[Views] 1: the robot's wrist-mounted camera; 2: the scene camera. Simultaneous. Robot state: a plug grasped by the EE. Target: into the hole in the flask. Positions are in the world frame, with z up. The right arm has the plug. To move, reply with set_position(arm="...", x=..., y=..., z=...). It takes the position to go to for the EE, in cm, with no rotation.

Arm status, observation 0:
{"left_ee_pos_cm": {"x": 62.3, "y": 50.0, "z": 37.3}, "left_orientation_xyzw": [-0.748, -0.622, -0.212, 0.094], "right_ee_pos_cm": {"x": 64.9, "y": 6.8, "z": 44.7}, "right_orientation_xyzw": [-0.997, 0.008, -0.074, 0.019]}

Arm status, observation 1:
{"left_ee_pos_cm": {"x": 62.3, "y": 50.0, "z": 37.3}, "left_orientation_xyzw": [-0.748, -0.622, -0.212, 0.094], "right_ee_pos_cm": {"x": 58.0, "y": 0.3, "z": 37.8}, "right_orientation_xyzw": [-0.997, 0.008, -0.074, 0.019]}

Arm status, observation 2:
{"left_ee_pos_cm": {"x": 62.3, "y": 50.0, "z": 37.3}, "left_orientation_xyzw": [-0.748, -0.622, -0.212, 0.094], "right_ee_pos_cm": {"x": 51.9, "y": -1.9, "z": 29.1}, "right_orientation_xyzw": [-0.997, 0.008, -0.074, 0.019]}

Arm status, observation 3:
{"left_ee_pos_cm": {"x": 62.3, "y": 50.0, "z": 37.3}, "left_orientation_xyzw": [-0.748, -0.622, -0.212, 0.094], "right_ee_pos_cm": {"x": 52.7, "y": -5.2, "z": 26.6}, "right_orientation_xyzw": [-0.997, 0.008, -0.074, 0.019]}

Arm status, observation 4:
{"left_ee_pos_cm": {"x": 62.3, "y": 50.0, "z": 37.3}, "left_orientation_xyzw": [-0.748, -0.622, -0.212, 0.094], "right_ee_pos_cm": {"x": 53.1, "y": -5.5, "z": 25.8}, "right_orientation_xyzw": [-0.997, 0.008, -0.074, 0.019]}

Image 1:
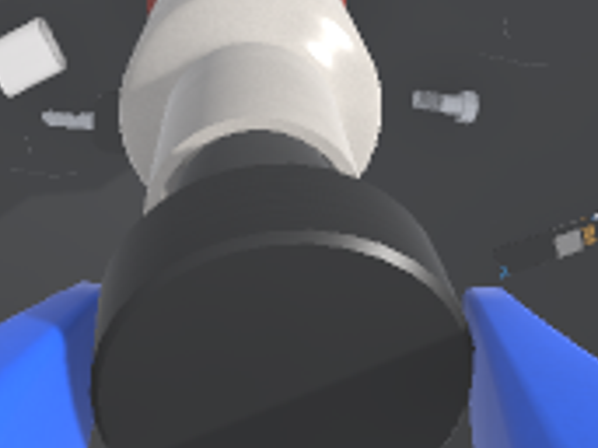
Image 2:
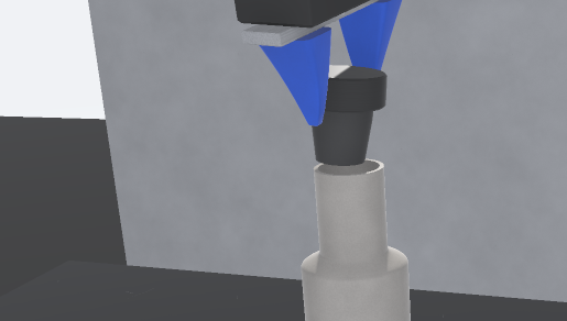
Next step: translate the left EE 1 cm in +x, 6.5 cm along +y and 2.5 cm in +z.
set_position(arm="left", x=63.3, y=56.5, z=39.8)
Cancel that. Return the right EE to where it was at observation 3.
set_position(arm="right", x=52.7, y=-5.2, z=26.6)
